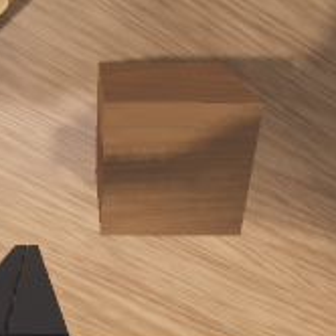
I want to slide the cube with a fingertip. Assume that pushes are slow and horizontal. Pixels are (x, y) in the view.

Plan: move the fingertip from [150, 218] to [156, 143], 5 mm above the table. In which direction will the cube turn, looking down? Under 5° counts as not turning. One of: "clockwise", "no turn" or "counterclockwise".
no turn
